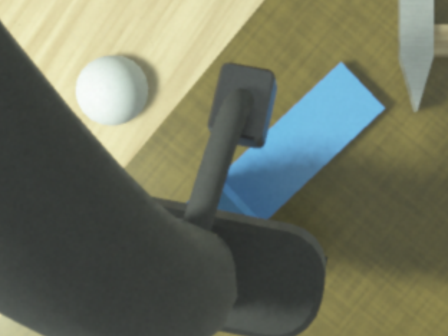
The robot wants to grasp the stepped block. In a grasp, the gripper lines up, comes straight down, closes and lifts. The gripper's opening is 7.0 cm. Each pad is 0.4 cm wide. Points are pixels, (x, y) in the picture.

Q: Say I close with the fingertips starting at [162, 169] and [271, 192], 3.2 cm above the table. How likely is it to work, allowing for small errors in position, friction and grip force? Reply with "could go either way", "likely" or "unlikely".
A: unlikely
